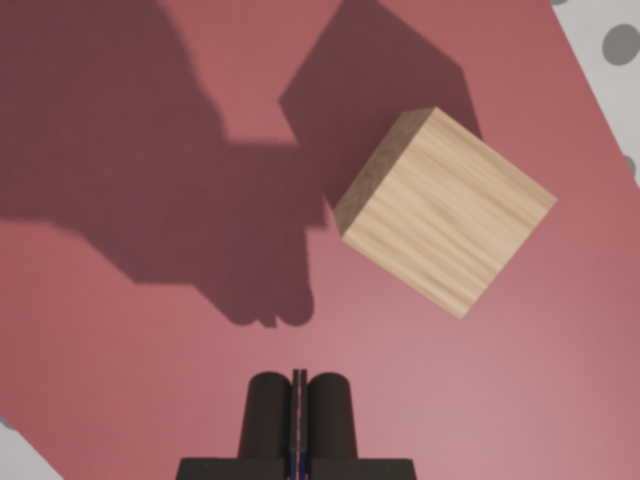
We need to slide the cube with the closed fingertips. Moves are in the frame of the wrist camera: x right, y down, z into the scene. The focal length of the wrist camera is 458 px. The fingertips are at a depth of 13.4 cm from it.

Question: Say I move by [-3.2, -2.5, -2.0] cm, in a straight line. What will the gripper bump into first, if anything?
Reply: Nothing

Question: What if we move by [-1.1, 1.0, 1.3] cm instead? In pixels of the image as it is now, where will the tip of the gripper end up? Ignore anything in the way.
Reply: [267, 404]
